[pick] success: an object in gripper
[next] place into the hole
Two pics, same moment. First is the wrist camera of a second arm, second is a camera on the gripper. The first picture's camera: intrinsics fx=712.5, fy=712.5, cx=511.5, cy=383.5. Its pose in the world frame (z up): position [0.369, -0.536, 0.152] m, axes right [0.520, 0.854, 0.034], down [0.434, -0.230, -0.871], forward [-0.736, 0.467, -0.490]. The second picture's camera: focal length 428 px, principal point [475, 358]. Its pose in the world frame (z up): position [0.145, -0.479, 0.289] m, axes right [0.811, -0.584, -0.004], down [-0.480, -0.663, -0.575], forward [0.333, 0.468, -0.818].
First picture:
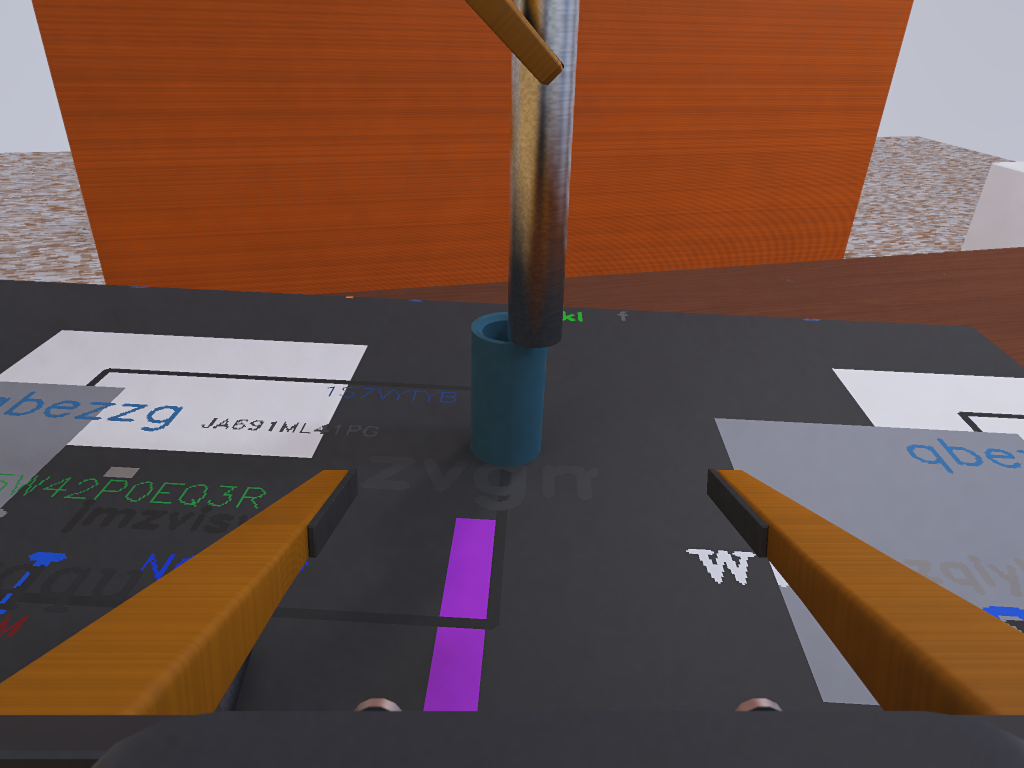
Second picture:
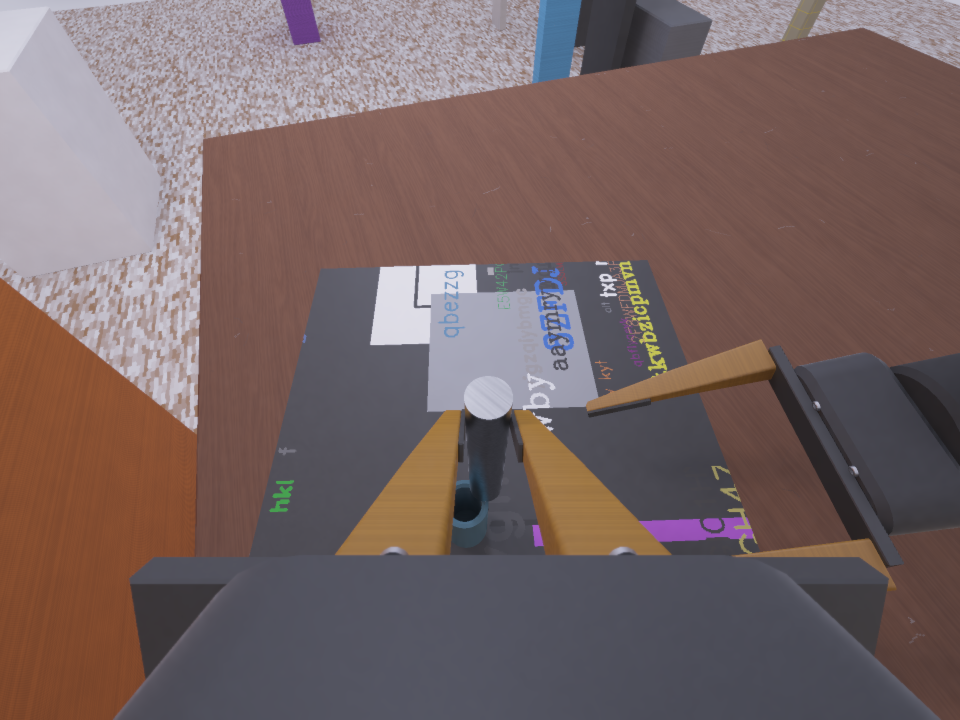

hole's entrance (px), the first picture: [509, 327]
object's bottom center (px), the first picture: [534, 336]
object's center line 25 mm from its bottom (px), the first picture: [536, 262]
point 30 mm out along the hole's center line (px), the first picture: [512, 242]
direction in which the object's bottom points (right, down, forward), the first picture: [-0.02, 0.87, 0.48]
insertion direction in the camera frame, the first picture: [-0.03, 0.87, 0.49]
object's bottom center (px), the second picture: [485, 485]
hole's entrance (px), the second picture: [464, 503]
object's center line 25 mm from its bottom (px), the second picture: [486, 470]
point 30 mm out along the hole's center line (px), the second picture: [463, 485]
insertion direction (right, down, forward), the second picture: [0.00, 0.57, 0.82]
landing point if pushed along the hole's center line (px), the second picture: [485, 487]
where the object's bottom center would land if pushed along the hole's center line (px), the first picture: [534, 343]
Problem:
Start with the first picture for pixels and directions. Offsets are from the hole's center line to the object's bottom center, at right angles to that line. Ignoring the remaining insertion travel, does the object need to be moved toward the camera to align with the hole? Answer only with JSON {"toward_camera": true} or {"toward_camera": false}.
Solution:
{"toward_camera": false}
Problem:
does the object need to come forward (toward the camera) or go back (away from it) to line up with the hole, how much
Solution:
back, 12.0 mm
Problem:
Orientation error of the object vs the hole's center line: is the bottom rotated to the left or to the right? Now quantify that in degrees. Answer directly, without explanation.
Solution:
1° right
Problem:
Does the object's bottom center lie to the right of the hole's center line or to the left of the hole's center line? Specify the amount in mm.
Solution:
8.4 mm right
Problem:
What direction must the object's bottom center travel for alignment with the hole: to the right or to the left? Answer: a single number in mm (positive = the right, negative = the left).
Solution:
-8.4
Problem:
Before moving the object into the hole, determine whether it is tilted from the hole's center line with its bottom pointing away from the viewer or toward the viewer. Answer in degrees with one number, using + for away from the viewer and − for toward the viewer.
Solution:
0
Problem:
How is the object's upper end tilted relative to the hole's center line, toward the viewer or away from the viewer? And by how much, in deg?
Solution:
0°
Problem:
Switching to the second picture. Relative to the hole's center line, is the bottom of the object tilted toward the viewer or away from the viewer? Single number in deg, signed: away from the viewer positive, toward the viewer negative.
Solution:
1
